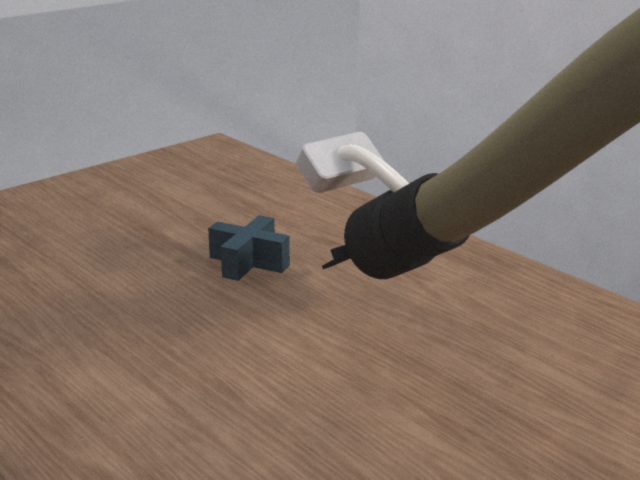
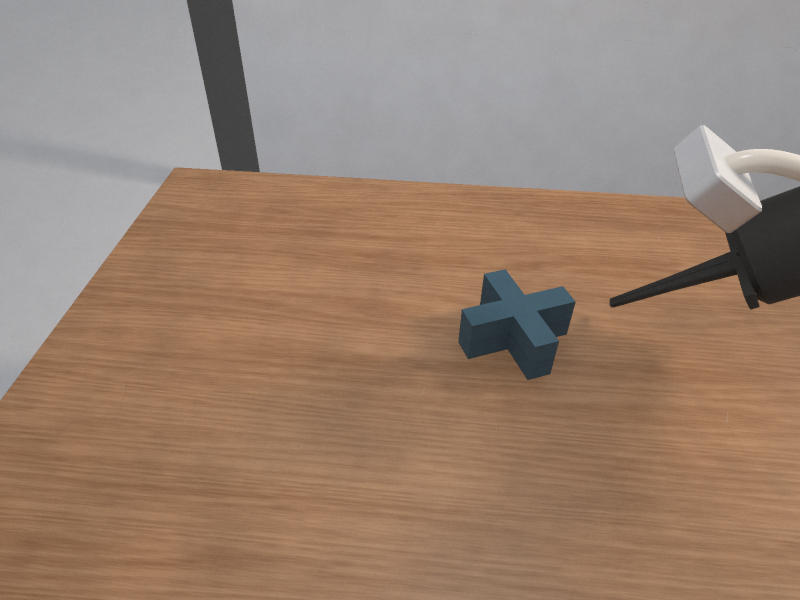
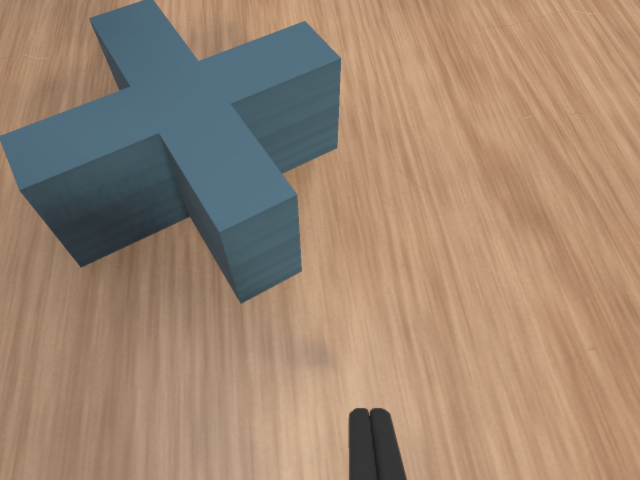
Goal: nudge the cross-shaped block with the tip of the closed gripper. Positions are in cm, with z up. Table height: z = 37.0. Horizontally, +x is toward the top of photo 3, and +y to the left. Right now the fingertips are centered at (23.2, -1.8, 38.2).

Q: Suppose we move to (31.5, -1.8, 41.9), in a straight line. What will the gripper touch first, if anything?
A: Nothing

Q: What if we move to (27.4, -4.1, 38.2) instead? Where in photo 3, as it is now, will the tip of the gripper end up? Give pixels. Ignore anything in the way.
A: (453, 244)

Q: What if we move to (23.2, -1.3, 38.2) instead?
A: (345, 414)
